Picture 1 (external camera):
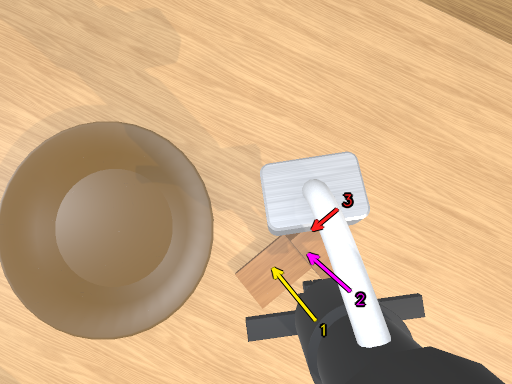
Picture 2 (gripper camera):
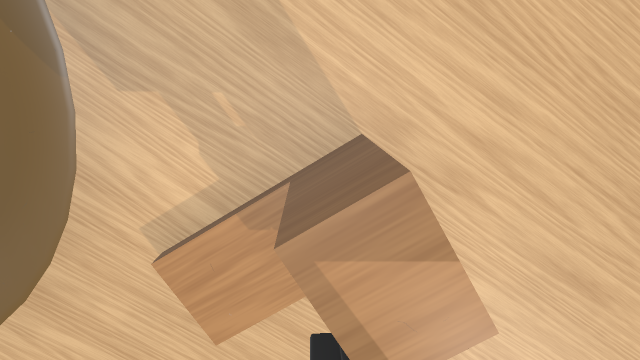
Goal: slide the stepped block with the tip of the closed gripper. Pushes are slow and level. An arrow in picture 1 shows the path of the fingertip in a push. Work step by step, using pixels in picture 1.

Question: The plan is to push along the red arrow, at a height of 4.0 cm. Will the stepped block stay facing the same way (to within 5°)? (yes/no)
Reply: Center of mass: [304, 250]
Path: [336, 209] to [313, 229]
Looking along the push, its line passes 1.3 cm right of the center of mass.
Pushing on the right turns it counterclockwise.
Answer: no
